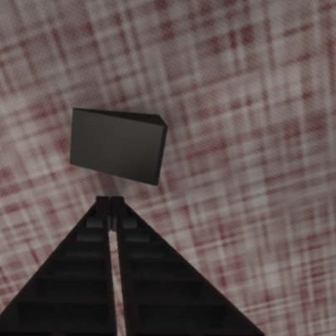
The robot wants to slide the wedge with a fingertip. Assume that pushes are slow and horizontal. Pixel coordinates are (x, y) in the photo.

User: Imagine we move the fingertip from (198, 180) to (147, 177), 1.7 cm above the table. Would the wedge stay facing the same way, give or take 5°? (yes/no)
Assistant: no
